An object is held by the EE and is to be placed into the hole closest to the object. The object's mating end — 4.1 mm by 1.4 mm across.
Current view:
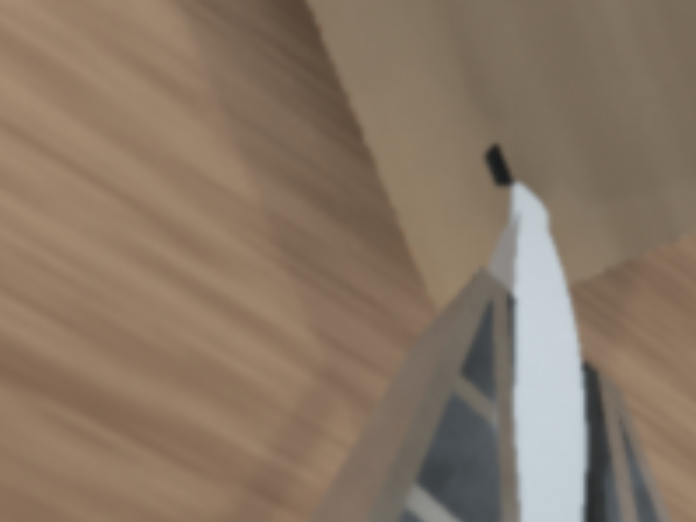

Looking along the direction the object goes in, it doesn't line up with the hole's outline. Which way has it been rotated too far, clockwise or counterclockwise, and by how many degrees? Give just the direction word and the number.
counterclockwise 26
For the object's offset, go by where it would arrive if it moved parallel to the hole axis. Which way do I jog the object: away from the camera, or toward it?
toward
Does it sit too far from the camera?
Yes.
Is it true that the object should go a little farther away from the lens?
No
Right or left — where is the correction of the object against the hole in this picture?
Left
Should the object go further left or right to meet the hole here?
left
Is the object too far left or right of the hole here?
right
